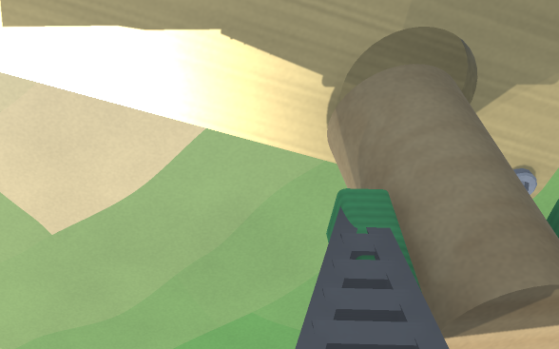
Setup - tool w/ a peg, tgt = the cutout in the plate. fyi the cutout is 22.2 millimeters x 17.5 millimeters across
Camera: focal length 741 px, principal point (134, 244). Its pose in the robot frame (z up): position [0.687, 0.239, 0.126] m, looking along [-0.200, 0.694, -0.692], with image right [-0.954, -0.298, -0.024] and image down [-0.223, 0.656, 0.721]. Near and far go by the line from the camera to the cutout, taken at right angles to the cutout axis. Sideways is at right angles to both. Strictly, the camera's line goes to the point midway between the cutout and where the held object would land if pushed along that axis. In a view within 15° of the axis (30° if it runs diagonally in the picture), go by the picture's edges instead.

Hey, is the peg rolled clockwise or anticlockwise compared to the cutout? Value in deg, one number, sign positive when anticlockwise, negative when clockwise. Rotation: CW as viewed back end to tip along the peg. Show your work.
Across its tip, its midline runs from (329, 122) to (454, 116)
Matched to the cutout, that would run from (336, 107) to (445, 130)
So it's rolled about 16° anticlockwise
Final answer: 16

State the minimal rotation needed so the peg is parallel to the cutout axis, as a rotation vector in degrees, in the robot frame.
[10, 9, 1]

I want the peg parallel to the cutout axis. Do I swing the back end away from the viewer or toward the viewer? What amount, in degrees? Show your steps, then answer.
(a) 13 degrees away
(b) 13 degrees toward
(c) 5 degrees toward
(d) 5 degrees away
If it were straight, the peg would be seen about 34° from end-on
It's seen about 47° from end-on
Its back end leans 47 - 34 = 13° away from the viewer, so its tip points toward the viewer
Final answer: b

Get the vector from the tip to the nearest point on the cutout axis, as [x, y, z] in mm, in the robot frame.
[-1.3, -4.1, -0.7]

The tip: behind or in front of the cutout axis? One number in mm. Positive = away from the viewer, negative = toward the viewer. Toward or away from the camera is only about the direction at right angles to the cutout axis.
1.1

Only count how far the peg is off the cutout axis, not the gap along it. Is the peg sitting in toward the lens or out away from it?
out

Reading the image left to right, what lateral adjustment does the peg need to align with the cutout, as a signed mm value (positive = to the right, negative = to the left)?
+4.3 mm

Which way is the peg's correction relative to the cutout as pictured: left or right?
Right

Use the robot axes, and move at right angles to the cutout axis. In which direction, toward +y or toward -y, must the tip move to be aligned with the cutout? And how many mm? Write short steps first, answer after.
Move to the right ≈ 4.3 mm, along [-0.53, -0.83, -0.14]
Move away from the viewer ≈ -1.1 mm, along [-0.85, 0.53, 0.09]
y: 4.3 × -0.83 + -1.1 × 0.53 = -4.2 mm
Final answer: 4.2 mm -y

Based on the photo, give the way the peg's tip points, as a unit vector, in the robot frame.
[0.15, 0.00, -0.99]

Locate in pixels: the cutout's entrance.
(407, 92)

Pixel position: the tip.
(392, 119)

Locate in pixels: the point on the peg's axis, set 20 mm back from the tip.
(439, 206)

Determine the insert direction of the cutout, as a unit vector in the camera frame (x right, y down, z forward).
[-0.03, -0.60, 0.80]

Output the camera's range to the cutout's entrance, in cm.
13.1 cm

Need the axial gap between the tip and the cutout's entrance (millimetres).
2.3

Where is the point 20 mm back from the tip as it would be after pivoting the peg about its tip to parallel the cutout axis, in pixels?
(435, 184)

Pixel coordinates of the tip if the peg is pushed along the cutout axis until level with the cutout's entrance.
(388, 113)
